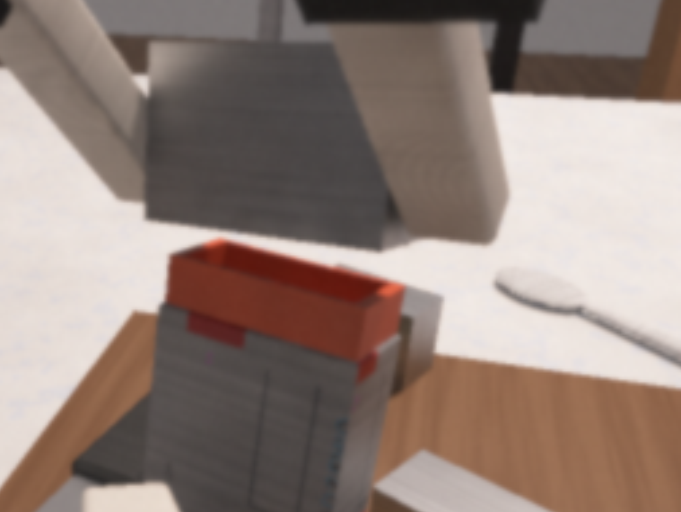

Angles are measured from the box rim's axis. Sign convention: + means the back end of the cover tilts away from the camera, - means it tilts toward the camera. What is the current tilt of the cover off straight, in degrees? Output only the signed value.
+6.1
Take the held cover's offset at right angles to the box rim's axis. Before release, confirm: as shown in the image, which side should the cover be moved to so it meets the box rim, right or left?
Right
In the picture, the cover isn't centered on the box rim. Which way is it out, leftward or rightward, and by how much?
Leftward, 1 mm
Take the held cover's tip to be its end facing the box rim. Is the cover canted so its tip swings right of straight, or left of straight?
Right
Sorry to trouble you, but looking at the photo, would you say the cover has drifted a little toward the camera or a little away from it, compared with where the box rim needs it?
toward
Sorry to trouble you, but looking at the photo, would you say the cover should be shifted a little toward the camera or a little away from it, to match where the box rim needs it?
away
